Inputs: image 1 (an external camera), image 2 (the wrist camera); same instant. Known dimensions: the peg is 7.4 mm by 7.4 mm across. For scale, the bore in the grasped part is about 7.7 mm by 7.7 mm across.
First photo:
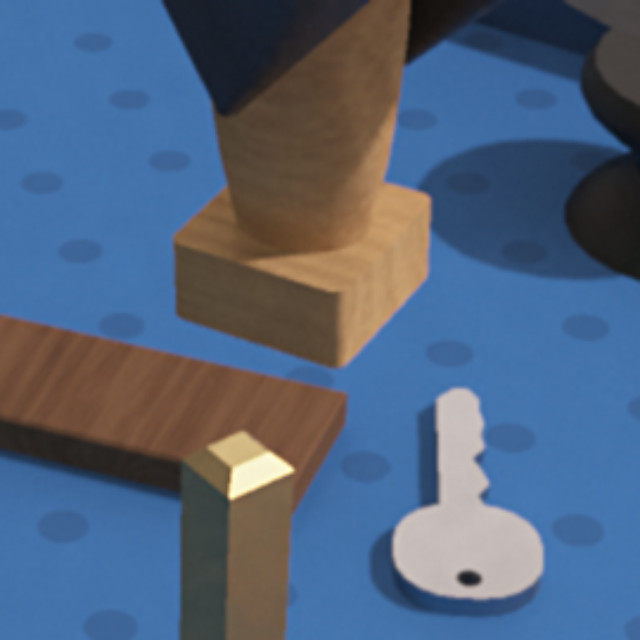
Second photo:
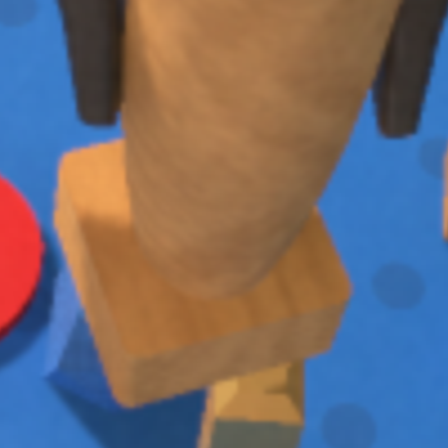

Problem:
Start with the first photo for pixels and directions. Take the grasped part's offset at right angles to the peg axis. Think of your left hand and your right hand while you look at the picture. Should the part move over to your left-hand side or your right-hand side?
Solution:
It should move over to the left-hand side.
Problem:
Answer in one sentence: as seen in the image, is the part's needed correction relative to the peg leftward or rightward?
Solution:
Its needed correction is leftward.
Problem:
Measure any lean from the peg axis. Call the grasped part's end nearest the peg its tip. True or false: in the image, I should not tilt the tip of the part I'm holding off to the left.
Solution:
False
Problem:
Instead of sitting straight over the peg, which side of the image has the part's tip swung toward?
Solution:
Right
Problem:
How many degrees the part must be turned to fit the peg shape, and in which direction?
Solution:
22.2° clockwise
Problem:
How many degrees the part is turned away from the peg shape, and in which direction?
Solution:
22.2° counterclockwise
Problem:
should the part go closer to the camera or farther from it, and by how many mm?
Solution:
closer to the camera, 4.4 mm
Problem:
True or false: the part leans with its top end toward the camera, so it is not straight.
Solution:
True
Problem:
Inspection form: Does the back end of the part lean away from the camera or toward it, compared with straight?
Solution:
The back end leans 1.6° toward the camera.
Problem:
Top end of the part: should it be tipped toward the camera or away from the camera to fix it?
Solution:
away
